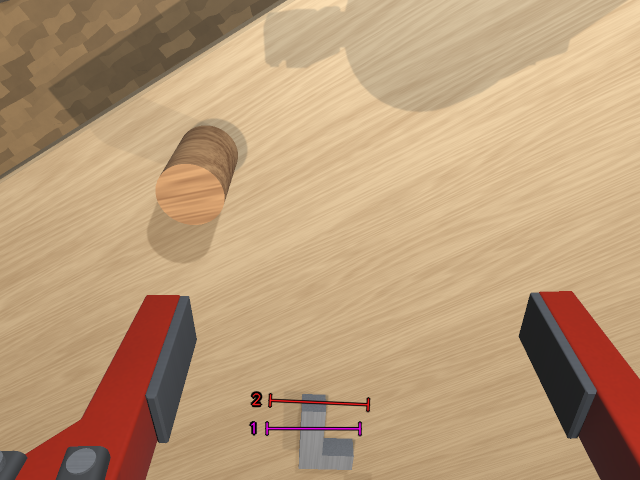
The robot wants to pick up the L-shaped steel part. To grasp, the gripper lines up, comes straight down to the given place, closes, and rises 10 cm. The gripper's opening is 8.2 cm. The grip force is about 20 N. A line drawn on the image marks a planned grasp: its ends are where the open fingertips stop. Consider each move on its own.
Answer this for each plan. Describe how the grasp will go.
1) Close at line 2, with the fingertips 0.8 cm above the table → It's held firmly, and lifts cleanly.
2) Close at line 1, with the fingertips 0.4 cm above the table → It's held firmly, and lifts cleanly.
